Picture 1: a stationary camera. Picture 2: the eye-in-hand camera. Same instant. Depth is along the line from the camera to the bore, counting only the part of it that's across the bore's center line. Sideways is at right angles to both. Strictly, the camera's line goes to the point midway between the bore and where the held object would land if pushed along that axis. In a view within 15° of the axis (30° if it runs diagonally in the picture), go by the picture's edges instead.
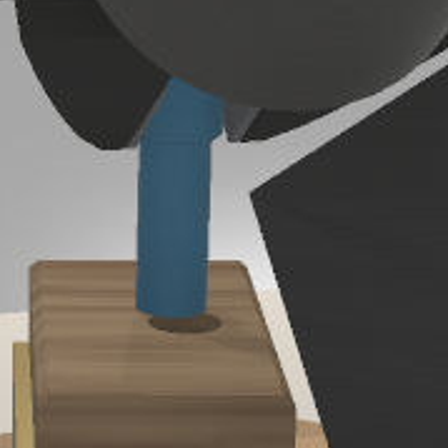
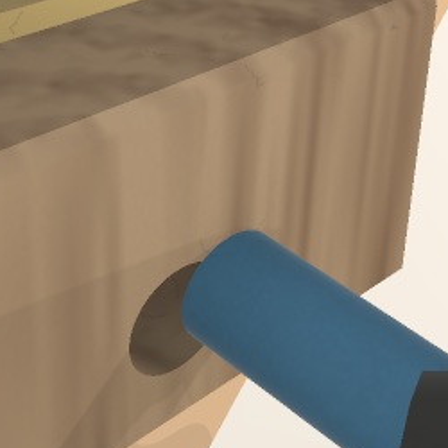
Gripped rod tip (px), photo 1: x=170, y=306
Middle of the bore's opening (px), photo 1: x=184, y=322
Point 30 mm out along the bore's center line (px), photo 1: x=188, y=152
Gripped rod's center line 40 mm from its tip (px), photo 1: x=177, y=81
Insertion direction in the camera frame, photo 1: [0.02, 0.96, 0.28]
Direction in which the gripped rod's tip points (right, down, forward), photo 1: [0.02, 0.95, 0.30]
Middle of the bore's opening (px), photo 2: x=180, y=318
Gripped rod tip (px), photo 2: x=229, y=284
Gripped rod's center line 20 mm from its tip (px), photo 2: x=374, y=386
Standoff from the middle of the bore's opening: 1 mm
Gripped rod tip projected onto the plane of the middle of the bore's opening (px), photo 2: x=221, y=279
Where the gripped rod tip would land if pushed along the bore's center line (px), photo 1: x=170, y=312

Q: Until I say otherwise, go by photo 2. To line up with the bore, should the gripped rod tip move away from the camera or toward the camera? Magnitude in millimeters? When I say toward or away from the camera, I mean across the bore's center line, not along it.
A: Toward, 2 mm

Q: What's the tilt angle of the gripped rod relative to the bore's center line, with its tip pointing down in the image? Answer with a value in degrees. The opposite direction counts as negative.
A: -1

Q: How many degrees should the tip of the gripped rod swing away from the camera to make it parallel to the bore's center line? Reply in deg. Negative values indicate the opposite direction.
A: -1

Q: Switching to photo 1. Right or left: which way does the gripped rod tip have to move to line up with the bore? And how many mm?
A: Right, 2 mm
